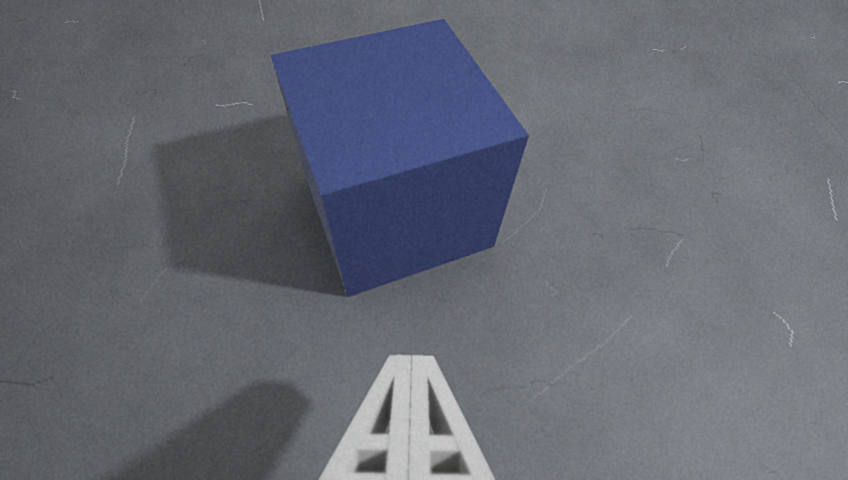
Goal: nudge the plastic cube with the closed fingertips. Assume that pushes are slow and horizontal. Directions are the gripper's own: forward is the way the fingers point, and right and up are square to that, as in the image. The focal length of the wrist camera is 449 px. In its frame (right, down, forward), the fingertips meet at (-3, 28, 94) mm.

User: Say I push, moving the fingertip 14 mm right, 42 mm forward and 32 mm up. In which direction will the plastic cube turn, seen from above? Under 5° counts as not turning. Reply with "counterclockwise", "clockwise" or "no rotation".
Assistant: counterclockwise

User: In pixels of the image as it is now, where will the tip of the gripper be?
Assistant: (467, 180)

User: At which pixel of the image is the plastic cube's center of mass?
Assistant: (394, 161)

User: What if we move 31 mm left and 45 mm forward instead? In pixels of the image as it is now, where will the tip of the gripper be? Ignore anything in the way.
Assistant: (313, 276)

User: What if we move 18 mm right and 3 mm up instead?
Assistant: (497, 360)

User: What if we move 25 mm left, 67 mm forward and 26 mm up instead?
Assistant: (339, 176)

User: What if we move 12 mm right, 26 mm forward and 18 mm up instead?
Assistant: (461, 246)
